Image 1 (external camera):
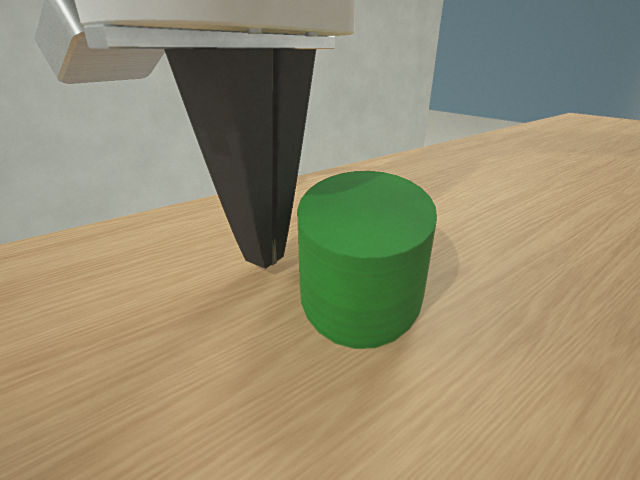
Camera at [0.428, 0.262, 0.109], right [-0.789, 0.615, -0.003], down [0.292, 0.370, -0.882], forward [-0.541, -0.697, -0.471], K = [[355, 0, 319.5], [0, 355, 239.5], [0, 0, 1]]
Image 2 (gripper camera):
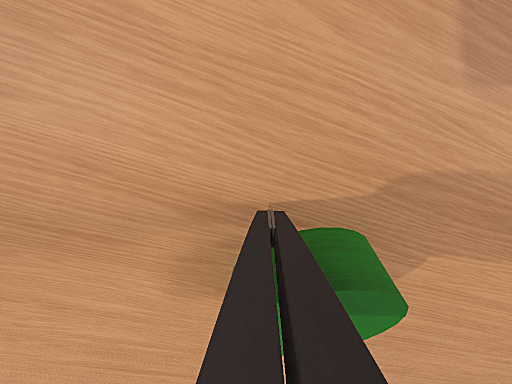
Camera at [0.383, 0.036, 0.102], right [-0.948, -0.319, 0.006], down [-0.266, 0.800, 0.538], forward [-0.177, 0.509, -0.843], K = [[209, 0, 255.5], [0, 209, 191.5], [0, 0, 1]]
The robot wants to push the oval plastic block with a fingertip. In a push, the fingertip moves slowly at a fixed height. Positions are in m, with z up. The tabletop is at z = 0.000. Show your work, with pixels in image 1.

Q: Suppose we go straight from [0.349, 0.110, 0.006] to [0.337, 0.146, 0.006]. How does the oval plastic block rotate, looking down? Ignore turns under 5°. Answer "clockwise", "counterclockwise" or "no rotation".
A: Center of mass: [363, 242]
Path: [264, 260] to [320, 282]
Looking along the push, its line passes 0.023 m right of the center of mass.
Pushing on the right turns it counterclockwise.
Answer: counterclockwise
